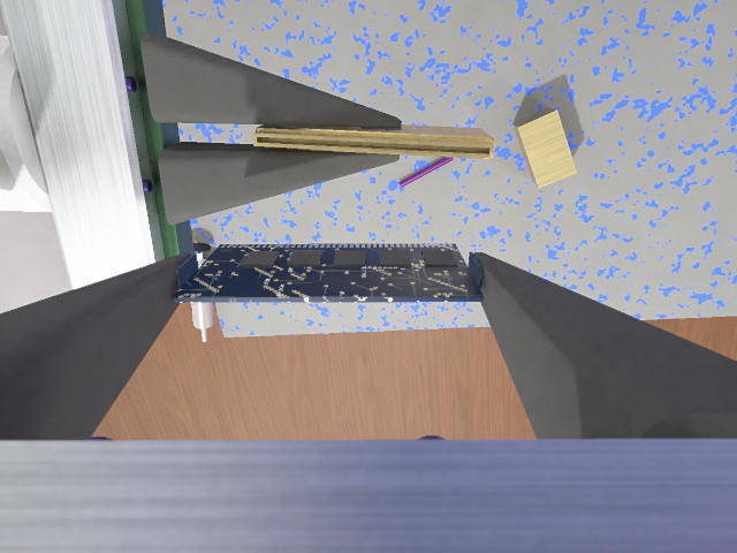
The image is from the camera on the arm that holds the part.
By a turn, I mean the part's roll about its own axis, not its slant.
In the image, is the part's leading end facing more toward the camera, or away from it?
away
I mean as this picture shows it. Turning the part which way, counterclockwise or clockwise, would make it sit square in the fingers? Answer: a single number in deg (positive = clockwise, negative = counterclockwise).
0
